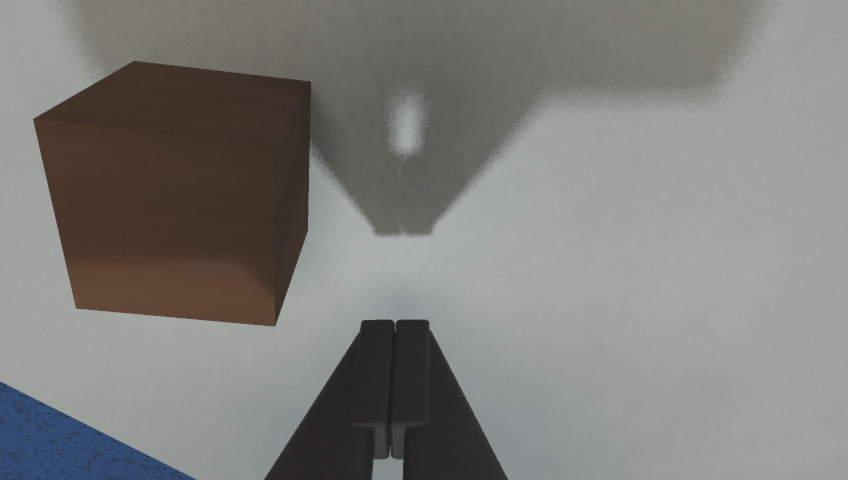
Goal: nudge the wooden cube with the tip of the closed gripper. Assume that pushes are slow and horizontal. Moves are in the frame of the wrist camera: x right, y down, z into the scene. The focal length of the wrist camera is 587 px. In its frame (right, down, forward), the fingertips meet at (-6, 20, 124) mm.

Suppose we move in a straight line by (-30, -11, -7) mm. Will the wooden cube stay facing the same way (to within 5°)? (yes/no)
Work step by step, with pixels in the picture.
The push goes from (395, 335) to (243, 283).
In the picture, it goes mostly left.
The center of mass is at (201, 187). Projected to the push's height, it's at (185, 209).
The push's line passes below the center of mass.
Pushing left, below the center of mass, turns it clockwise.
Answer: no

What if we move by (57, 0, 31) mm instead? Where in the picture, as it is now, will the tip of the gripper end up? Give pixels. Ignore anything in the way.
(619, 316)
